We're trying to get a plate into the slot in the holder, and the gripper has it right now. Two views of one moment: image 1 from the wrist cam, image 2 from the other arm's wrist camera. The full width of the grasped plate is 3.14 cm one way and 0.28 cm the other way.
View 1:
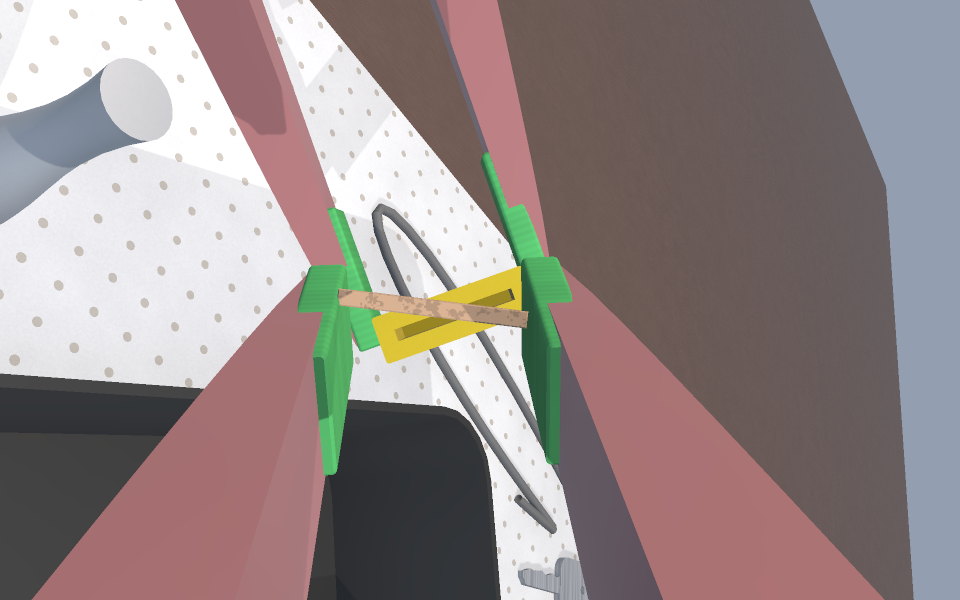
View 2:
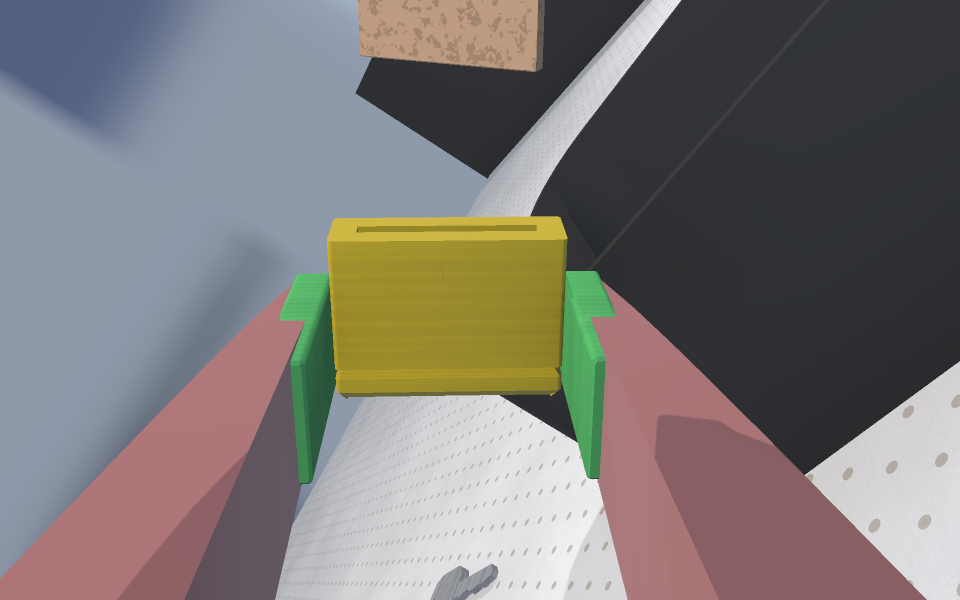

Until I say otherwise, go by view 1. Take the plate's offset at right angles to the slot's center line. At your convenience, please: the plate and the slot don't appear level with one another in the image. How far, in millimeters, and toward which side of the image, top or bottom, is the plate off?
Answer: Toward the top, 2.1 mm
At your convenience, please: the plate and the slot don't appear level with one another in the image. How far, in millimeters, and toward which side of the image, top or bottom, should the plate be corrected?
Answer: Toward the bottom, 2.1 mm
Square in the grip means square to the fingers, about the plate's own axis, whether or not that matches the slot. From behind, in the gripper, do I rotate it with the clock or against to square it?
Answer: against
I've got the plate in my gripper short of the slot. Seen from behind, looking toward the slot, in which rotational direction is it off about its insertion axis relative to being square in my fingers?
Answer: Clockwise
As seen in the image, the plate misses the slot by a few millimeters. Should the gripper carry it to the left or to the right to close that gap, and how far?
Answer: To the right, 1.2 mm
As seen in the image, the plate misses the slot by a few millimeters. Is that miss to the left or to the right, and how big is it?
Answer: To the left, 1.2 mm
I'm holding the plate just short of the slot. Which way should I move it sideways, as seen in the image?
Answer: Right.
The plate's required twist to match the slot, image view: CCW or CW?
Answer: CCW
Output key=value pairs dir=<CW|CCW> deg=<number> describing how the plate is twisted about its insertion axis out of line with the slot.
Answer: dir=CW deg=27
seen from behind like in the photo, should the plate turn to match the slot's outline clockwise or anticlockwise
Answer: anticlockwise
